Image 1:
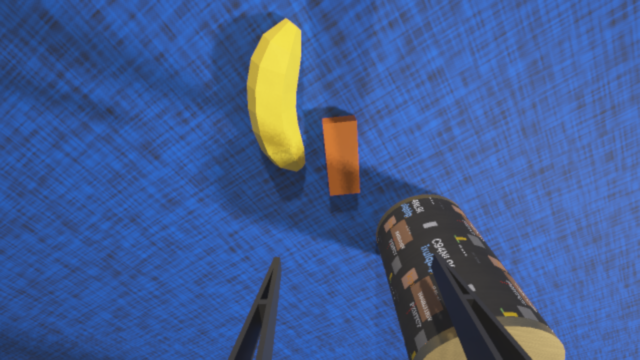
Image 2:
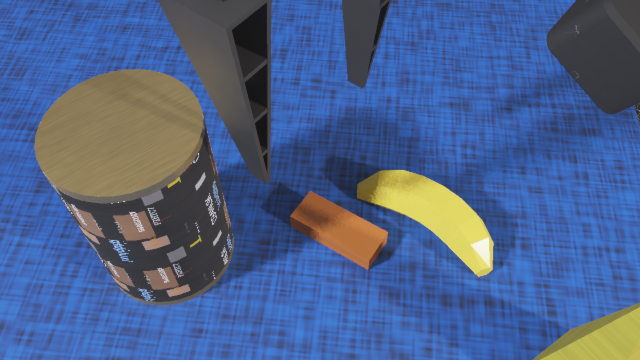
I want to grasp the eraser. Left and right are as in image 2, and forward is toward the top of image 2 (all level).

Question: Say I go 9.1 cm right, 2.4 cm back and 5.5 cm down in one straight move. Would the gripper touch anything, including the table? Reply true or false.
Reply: false
